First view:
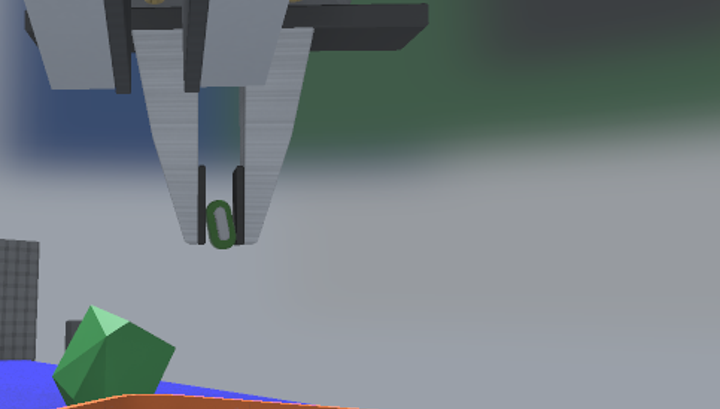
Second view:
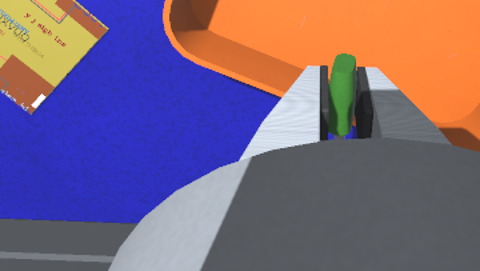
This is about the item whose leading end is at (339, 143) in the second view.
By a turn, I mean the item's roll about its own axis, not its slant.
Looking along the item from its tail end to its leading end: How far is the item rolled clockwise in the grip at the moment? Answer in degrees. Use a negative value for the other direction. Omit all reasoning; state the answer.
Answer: +11.0

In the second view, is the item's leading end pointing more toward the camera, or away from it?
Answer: Away
